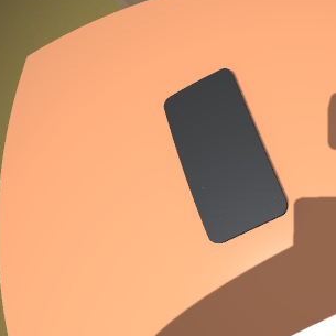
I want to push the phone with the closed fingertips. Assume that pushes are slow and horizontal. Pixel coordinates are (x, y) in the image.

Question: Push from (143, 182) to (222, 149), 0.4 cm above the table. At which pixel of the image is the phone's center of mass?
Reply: (219, 150)

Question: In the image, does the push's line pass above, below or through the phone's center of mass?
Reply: Through it

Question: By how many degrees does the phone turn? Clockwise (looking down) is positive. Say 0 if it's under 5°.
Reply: 0
